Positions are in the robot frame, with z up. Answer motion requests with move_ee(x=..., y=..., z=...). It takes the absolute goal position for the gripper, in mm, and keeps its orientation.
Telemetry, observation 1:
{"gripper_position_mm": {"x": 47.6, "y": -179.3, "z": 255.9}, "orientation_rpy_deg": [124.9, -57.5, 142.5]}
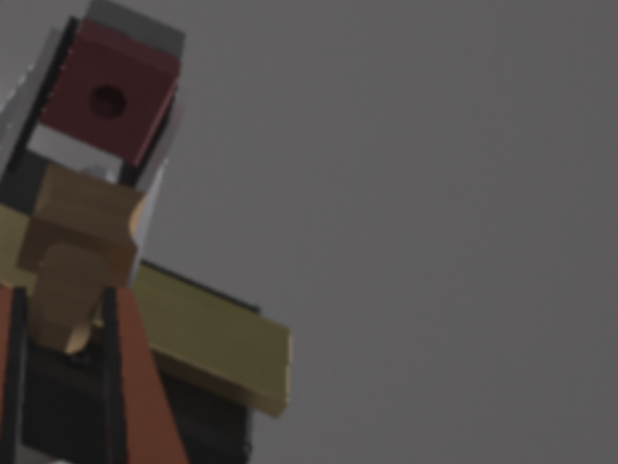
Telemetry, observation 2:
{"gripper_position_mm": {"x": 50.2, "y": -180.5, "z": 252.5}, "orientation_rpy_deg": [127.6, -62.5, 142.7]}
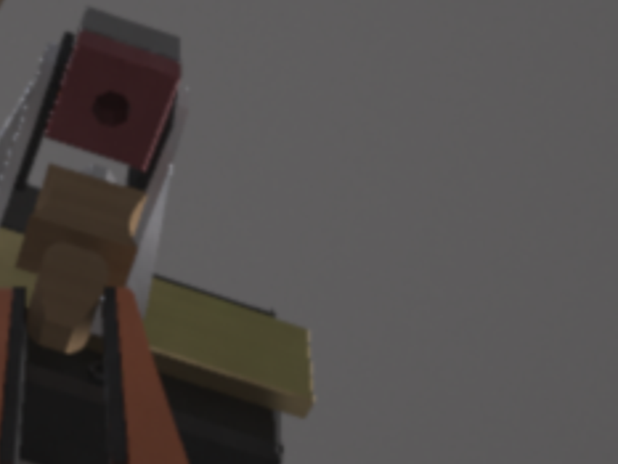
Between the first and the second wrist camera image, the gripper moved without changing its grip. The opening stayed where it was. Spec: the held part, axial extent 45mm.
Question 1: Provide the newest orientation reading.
[127.6, -62.5, 142.7]
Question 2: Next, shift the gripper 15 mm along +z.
move_ee(x=50.2, y=-180.5, z=267.5)
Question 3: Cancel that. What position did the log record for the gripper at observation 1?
{"x": 47.6, "y": -179.3, "z": 255.9}
